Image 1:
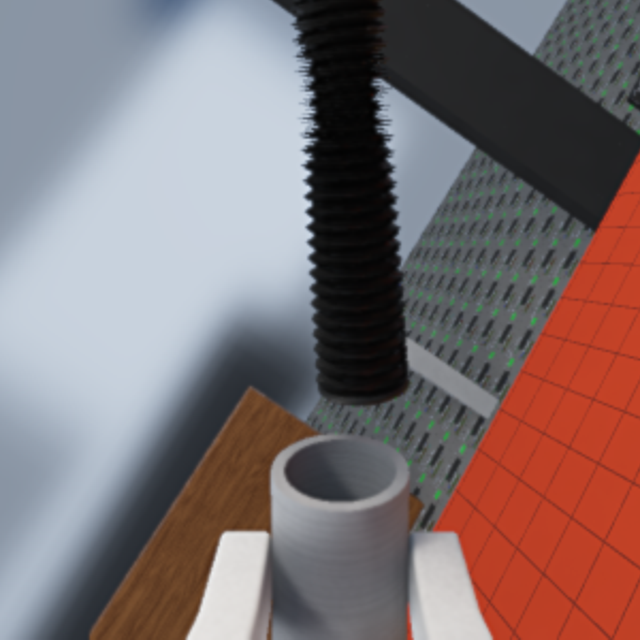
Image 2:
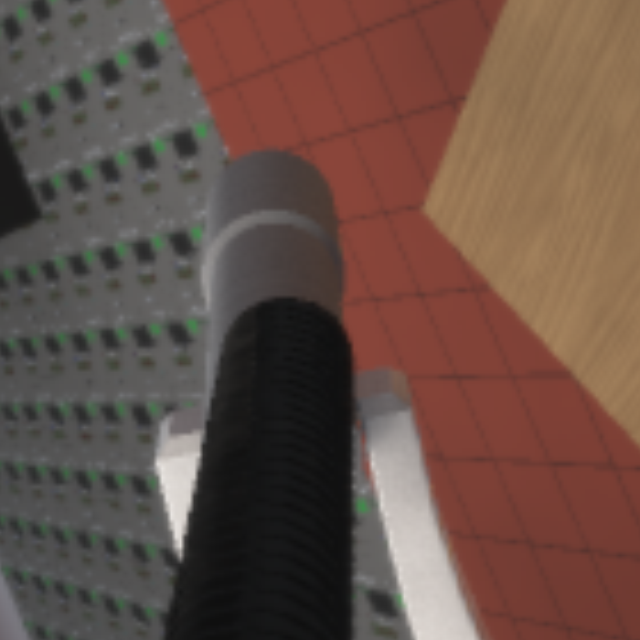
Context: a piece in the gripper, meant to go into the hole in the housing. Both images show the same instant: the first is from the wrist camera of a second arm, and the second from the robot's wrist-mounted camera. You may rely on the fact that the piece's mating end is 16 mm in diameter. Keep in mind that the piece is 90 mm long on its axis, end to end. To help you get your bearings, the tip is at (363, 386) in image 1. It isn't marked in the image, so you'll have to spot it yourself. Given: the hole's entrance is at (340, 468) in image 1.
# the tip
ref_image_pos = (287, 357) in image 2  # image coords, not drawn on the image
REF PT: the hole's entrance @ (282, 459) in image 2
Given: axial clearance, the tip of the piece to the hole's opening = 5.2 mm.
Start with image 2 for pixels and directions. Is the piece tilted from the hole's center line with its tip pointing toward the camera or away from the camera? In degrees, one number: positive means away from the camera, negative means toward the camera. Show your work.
Tip at (287, 357)
50 mm back along its center line: (260, 620)
If it were straight, that would be at (303, 625)
The difference has a component of 6.4 px toward the camera
At about 10.6 px/mm, that's 6.4 / 10.6 = 0.6 mm
Its tail end leans asin(0.6 / 50) = 1° that way, so its tip points away from the camera
Final answer: +1
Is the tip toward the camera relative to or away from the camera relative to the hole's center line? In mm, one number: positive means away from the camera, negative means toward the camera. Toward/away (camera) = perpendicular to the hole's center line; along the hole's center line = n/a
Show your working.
Image 2: tip at (287, 357), hole at (282, 459)
Image 1: tip at (363, 386), hole at (340, 468)
Let g be the gap along the axis, d the offset away from image 2's camera, and s the offset to the right in image 2
s ≈ 1.2 mm
In image 2 it looks -11.4 mm out along the axis: 0.49 g + 0.87 d - 0.01 s = -11.4
In image 1 it looks 12.3 mm out along the axis: 0.87 g - 0.49 d - 0.08 s = 12.3
Solving: g = 5.2 mm, d = -16.0 mm
Final answer: -16.0
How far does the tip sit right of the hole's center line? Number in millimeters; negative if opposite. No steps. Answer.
+1.2
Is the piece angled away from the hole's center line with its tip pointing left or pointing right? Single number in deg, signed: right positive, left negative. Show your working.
Tip at (287, 357)
50 mm back along its center line: (260, 620)
If it were straight, that would be at (303, 625)
The difference has a component of 42.8 px left
At about 11.82 px/mm, that's 42.8 / 11.82 = 3.6 mm
Its tail end leans asin(3.6 / 50) = 4° that way, so its tip points right
Final answer: +4
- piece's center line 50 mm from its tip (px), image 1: (343, 88)
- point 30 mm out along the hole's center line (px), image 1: (340, 266)
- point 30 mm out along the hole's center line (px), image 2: (289, 610)
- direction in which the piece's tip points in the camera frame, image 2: [0.09, -0.18, 0.98]
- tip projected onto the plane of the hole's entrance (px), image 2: (286, 337)
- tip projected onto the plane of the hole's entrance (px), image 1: (363, 416)
